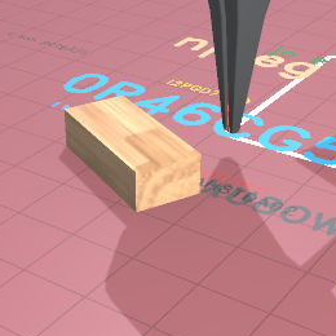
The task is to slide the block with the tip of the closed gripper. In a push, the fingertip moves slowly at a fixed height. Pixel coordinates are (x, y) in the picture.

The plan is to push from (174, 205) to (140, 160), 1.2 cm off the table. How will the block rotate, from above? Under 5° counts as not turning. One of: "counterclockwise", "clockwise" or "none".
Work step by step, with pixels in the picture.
In the picture, it goes mostly up.
The center of mass is at (129, 149). Projected to the push's height, it's at (128, 145).
The push's line passes through the center of mass.
Pushing up, through the center of mass, slides it with almost no turn.
Answer: none
